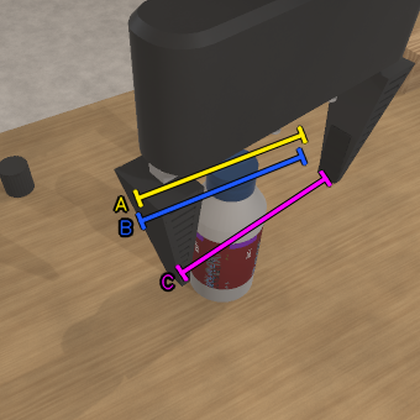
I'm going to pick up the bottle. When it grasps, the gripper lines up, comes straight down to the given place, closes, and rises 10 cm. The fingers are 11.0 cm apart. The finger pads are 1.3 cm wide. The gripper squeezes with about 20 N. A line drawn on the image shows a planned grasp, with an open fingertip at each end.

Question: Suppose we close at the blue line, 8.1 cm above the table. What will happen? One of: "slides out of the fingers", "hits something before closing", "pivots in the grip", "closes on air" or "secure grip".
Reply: secure grip
